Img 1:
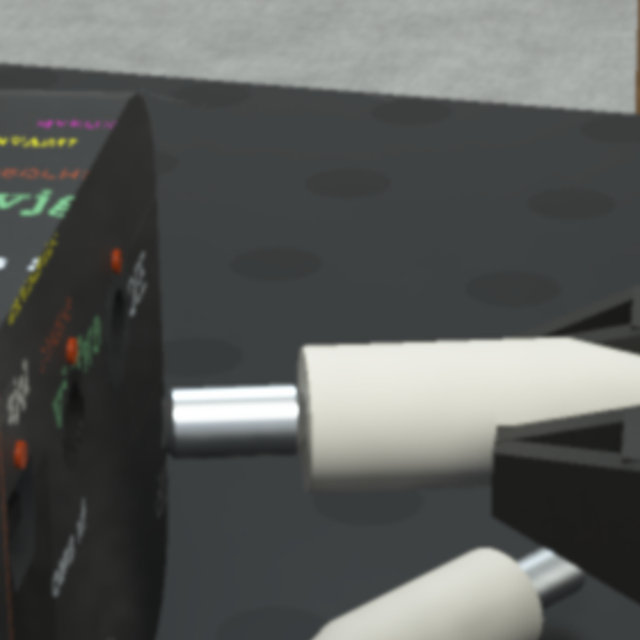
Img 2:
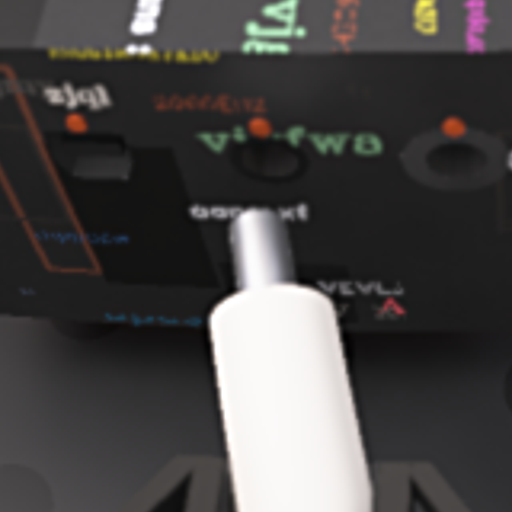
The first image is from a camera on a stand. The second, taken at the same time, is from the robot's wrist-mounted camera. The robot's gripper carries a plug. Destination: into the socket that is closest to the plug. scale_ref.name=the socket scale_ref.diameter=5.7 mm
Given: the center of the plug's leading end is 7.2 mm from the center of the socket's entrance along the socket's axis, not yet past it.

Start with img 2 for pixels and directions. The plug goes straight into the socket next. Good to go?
No. Swing the plug's rear end 12.9° to the left, pivoting on its leading end. Shift the plug 0.5 mm to the right. Then slide it straight in.
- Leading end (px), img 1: [162, 424]
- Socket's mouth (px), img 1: [73, 417]
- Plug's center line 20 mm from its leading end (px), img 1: [421, 415]
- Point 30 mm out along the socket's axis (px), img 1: [460, 434]
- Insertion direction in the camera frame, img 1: [-0.98, -0.03, 0.21]
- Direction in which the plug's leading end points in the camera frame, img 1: [-1.00, 0.03, 0.00]
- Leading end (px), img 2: [256, 219]
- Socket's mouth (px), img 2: [269, 160]
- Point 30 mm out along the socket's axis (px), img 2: [239, 434]
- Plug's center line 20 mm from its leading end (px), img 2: [287, 404]
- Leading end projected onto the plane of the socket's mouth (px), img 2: [264, 160]
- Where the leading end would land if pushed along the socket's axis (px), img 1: [71, 420]
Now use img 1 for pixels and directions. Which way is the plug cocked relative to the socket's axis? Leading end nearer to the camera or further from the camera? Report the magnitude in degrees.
12.2° nearer
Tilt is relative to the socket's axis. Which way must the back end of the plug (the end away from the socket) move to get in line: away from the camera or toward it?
Toward it
